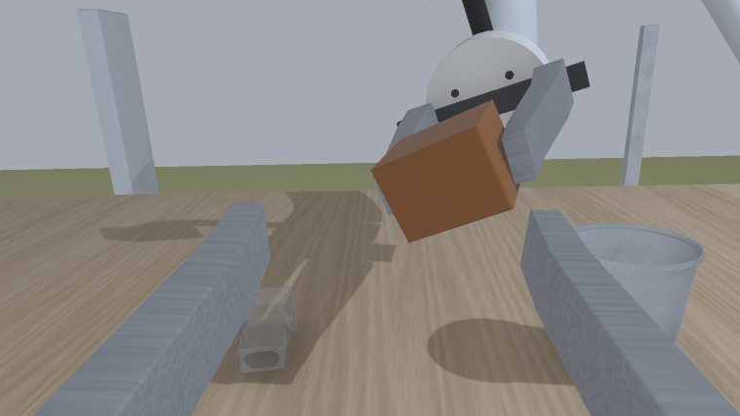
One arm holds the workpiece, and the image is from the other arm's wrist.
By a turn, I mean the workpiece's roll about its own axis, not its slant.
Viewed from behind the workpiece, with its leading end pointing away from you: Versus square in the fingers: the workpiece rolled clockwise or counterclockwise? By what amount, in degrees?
6 deg clockwise

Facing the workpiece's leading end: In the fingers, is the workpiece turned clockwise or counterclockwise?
counterclockwise

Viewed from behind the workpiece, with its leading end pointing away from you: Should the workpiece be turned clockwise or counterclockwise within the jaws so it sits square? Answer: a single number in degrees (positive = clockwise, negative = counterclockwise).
-6
